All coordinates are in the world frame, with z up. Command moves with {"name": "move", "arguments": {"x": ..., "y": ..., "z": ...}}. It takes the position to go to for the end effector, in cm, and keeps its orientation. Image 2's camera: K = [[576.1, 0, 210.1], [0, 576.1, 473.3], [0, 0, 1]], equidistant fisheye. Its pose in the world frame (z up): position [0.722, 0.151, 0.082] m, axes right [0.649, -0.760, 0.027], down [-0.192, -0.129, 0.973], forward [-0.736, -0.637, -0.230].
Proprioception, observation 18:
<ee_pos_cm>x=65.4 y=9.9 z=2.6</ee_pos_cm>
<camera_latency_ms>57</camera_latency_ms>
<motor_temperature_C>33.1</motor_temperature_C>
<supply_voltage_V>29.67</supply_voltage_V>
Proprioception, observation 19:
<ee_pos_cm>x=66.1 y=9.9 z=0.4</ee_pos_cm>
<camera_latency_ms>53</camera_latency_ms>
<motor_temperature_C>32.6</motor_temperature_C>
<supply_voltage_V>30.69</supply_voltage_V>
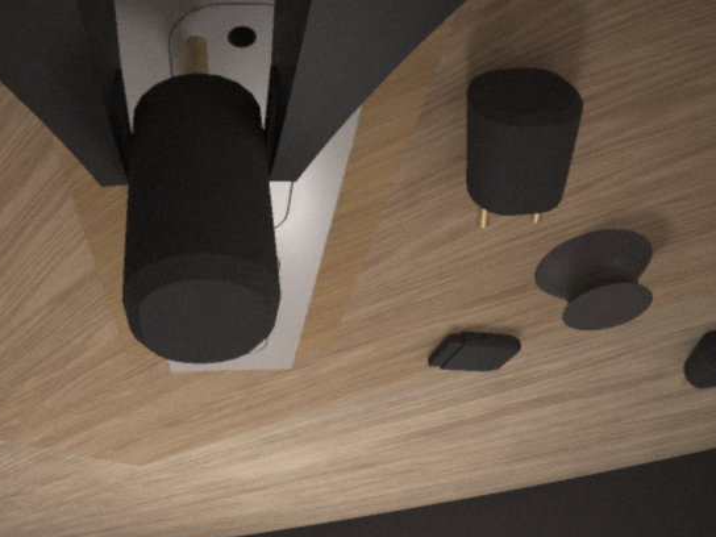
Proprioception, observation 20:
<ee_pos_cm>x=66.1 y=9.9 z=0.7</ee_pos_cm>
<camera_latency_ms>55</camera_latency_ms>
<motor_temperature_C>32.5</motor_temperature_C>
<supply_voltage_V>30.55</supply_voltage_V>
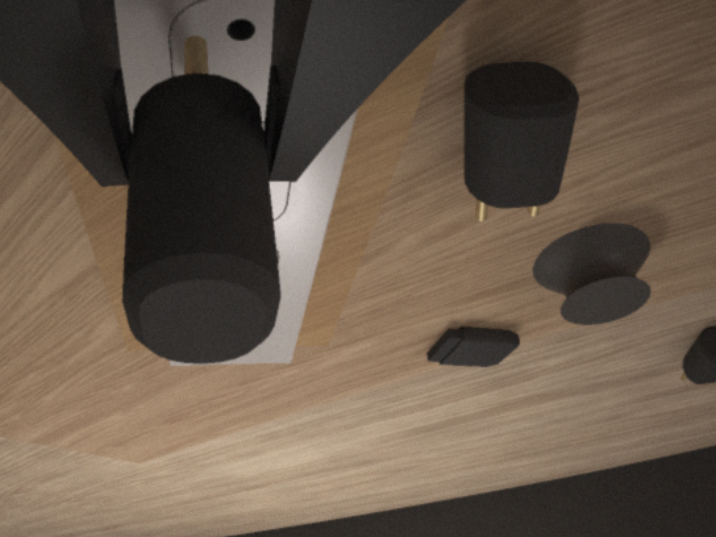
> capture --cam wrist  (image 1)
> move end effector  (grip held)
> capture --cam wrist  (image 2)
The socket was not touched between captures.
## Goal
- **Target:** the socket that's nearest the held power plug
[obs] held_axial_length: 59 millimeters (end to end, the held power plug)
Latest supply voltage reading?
30.55 V
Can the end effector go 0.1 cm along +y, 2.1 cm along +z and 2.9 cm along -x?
{"name": "move", "arguments": {"x": 63.2, "y": 10.0, "z": 2.8}}
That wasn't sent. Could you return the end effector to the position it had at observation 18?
{"name": "move", "arguments": {"x": 65.4, "y": 9.9, "z": 2.6}}
